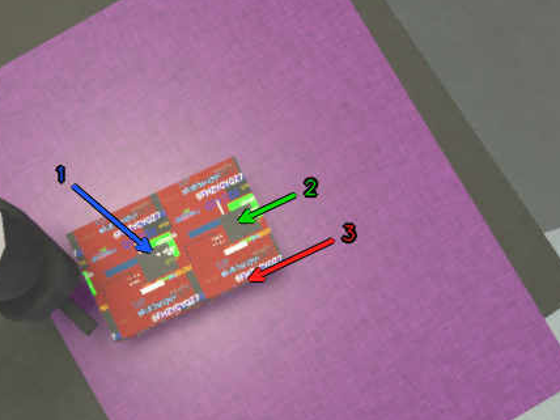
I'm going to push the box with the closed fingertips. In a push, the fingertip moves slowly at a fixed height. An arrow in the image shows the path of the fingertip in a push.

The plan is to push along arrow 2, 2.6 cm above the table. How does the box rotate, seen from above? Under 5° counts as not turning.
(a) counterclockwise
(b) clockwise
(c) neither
c
